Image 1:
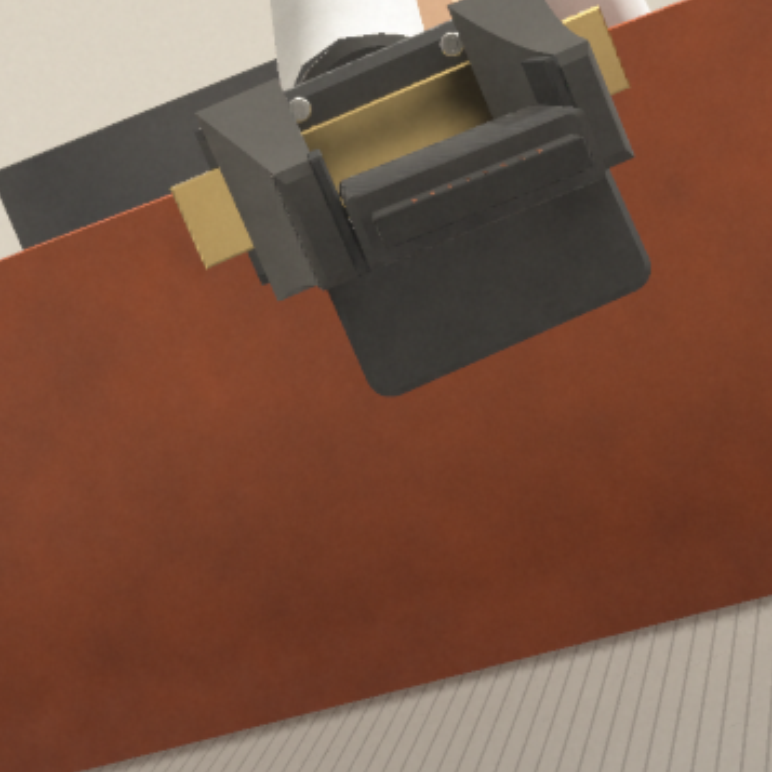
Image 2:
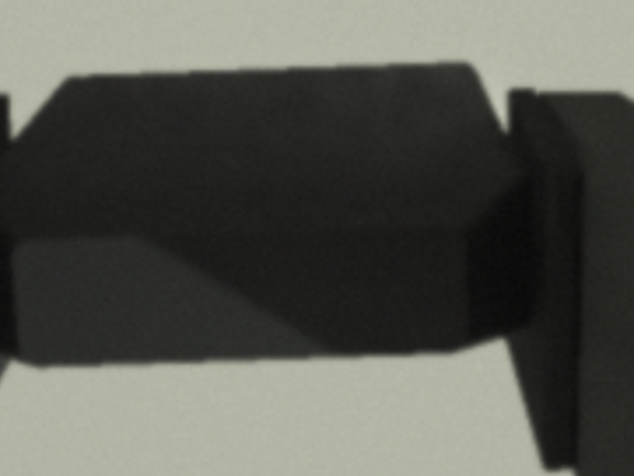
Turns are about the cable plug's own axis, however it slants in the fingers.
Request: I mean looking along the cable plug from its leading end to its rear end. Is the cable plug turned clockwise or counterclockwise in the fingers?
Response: Clockwise
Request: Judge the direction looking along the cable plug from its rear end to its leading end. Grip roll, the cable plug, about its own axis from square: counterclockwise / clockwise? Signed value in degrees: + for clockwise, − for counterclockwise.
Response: -2
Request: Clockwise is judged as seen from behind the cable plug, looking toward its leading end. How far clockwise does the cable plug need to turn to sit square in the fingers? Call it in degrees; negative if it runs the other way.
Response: 2
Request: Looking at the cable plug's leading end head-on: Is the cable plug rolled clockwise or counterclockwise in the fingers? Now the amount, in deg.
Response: 2 degrees clockwise
